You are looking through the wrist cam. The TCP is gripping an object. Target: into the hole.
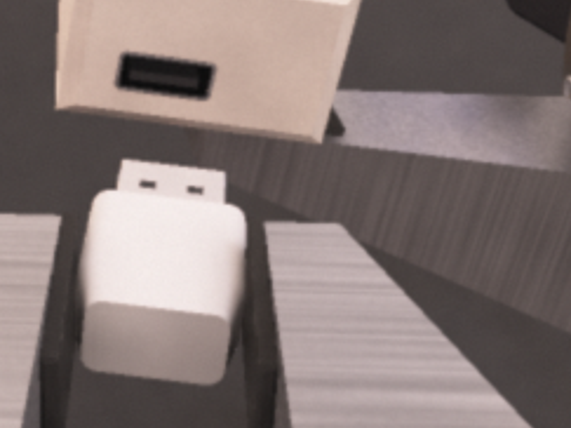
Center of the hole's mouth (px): (165, 76)
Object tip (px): (171, 182)
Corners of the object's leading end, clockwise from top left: (122, 158), (225, 171), (220, 205), (118, 193)
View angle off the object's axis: 27°
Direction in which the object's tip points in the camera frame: [0.06, -0.33, 0.94]
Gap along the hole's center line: 28.9 mm
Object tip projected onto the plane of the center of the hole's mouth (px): (157, 66)
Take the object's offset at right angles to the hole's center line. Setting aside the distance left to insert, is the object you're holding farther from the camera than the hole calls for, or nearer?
Nearer
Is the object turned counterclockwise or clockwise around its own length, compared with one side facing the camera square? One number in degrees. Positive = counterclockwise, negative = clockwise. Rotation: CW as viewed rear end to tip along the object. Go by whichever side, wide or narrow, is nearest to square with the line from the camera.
-1
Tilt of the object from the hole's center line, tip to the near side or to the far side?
Far side
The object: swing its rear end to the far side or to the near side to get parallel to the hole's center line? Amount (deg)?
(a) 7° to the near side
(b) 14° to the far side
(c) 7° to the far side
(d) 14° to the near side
c
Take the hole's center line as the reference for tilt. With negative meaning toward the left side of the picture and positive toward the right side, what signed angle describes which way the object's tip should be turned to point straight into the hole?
-6°
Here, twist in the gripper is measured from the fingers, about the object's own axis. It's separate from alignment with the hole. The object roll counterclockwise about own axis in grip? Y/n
No
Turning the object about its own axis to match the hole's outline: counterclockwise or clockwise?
Clockwise
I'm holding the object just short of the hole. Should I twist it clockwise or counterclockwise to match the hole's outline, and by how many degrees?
Clockwise, 4 degrees.
